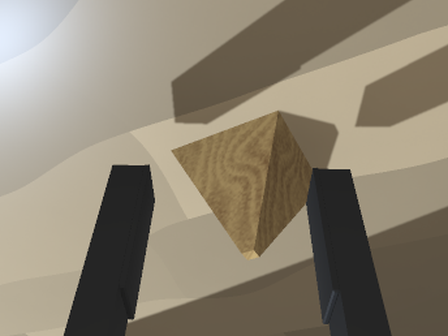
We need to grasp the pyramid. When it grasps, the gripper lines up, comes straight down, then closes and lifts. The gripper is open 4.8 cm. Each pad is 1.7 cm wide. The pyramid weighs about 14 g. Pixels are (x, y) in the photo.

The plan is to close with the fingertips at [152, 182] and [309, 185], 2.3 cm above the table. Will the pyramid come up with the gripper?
No.
